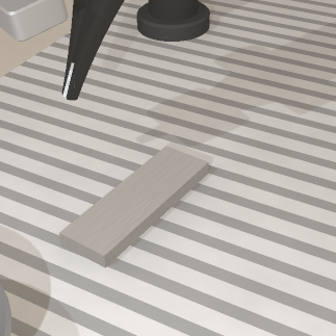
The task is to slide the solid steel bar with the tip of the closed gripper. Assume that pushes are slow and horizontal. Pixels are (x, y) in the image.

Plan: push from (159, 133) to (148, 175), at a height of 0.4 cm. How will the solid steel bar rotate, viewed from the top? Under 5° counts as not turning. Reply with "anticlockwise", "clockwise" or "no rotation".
clockwise
